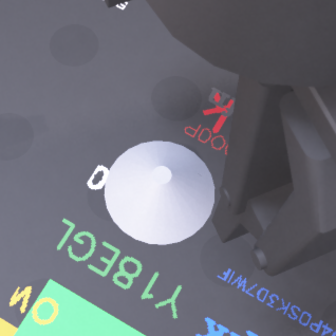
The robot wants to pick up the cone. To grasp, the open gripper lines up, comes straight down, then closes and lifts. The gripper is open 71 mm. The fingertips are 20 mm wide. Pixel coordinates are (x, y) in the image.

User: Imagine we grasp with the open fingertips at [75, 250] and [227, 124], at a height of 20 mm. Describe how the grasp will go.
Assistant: The fingers miss it, and close on air.
